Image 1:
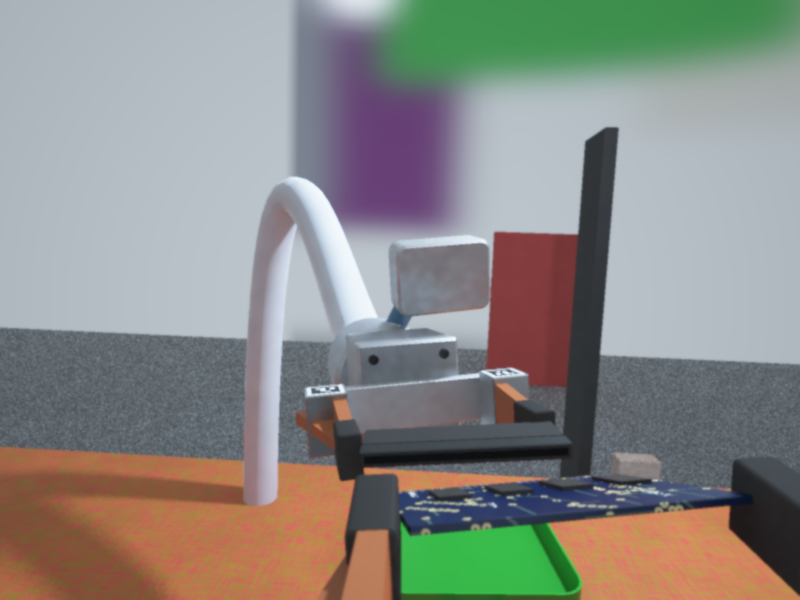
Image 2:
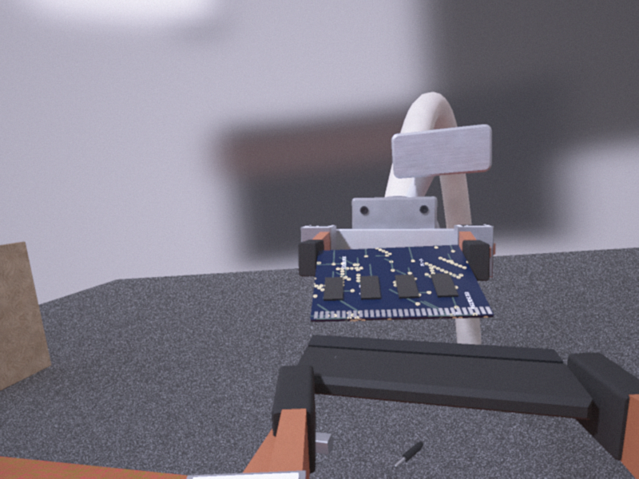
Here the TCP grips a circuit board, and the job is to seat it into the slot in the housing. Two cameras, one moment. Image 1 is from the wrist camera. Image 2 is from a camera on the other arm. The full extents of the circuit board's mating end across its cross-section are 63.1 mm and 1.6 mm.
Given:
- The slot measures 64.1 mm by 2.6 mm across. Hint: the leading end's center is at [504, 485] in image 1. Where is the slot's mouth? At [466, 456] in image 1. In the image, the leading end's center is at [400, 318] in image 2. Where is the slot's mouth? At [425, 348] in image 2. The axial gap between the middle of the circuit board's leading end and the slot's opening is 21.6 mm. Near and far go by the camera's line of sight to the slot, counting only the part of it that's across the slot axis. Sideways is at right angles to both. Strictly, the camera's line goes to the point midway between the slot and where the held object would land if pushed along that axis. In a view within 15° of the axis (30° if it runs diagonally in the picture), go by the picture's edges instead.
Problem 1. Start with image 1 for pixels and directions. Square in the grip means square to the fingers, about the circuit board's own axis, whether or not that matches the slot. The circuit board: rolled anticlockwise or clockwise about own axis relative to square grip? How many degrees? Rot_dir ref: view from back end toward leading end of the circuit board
1 degree anticlockwise
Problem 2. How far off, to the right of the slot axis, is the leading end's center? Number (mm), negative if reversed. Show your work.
Leading end at [504, 485], slot at [466, 456]
Gap along the axis ≈ 21.6 mm
Pushed straight in, it lands at [490, 455]
Its miss has a component of 22.4 px to the right
Scale that way ≈ 3.19 px/mm
Offset = 22.4 / 3.19 = 7.0 mm
So: 7.0
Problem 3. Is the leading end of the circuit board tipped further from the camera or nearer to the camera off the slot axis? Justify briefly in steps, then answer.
Leading end at [504, 485]
30 mm back along its center line: [549, 500]
If it were straight, that would be at [533, 549]
The difference has a component of 34.7 px nearer to the camera
At about 4.73 px/mm, that's 34.7 / 4.73 = 7.3 mm
Its back end leans asin(7.3 / 30) = 14° that way, so its leading end points further from the camera
So: further
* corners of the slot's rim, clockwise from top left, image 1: [364, 456], [567, 447], [568, 455], [364, 464]
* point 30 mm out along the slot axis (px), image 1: [480, 500]
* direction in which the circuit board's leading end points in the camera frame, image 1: [-0.11, 0.27, 0.96]
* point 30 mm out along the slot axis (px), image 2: [421, 309]
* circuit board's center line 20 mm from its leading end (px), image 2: [393, 284]
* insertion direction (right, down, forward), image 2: [-0.22, 0.20, -0.95]
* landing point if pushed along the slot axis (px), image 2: [398, 348]
